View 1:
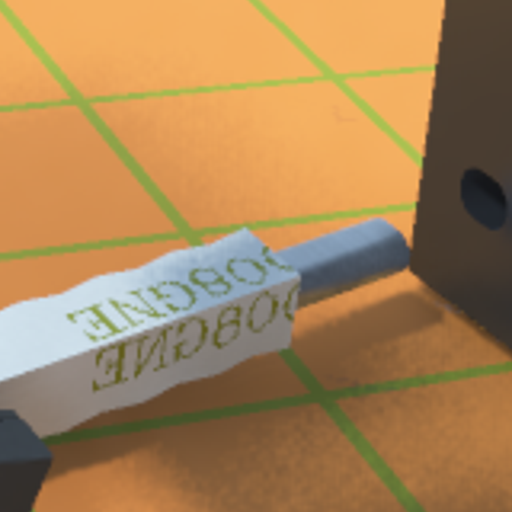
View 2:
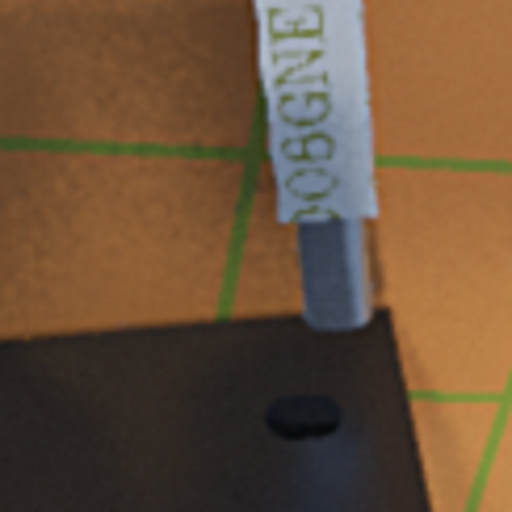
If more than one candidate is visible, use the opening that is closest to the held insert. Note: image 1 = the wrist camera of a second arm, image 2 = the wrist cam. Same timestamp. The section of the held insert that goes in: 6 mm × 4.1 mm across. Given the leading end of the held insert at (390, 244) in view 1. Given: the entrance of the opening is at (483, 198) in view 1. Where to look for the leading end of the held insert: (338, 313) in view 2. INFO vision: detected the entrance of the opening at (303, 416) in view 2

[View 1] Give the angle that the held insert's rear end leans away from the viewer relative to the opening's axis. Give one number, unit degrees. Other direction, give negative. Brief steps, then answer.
If it were straight, the held insert would be seen about 55° from end-on
It's seen about 54° from end-on
Its rear end leans 55 - 54 = 1° toward the viewer, so its tip points away from the viewer
Answer: -1
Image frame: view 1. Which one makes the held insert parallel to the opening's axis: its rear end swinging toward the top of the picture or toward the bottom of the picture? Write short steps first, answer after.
Tip at (390, 244)
30 mm back along its center line: (117, 339)
If it were straight, that would be at (104, 312)
The difference has a component of 29.7 px toward the bottom of the picture
At about 12.13 px/mm, that's 29.7 / 12.13 = 2.4 mm
Its rear end leans asin(2.4 / 30) = 5° that way, so its tip points toward the top of the picture
Answer: up
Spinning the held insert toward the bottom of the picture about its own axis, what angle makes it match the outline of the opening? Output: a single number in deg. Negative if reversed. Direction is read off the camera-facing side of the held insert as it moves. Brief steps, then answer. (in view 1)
Across its tip, its midline runs from (386, 263) to (393, 225)
Matched to the opening, that would run from (388, 264) to (391, 224)
So it's rolled about 6° toward the bottom of the picture
Answer: -6
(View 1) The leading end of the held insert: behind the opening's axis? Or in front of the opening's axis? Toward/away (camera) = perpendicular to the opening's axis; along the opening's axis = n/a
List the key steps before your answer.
View 1: tip at (390, 244), opening at (483, 198)
View 2: tip at (338, 313), opening at (303, 416)
Let g be the gap along the axis, d the offset away from view 1's camera, and s the offset downward in view 1
s ≈ 2.0 mm
In view 1 it looks 9.2 mm out along the axis: 0.8 g + 0.6 d = 9.2
In view 2 it looks 3.0 mm across the axis (right is positive): 0.76 d - 0.65 s = 3.0
Solving: g = 7.3 mm, d = 5.7 mm
Answer: behind
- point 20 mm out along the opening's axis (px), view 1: (303, 240)
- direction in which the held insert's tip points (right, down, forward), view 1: [0.76, -0.15, 0.63]
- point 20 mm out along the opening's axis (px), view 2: (303, 251)
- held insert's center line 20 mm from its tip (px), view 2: (321, 133)
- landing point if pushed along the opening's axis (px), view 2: (337, 370)
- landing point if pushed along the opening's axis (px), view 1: (452, 229)
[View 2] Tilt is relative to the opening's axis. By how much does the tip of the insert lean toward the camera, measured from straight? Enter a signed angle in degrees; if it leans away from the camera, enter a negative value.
2°
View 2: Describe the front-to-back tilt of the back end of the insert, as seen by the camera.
Leaning away from the camera
